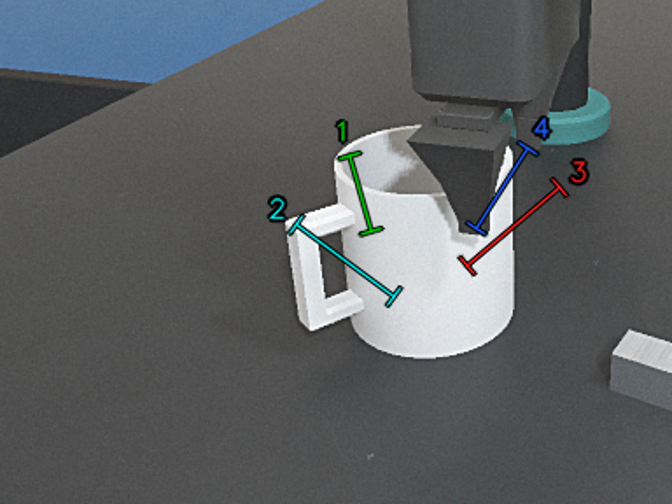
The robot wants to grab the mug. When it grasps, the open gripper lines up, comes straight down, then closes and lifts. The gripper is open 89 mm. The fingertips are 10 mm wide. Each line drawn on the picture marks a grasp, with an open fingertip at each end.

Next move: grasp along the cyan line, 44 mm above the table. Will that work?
Yes
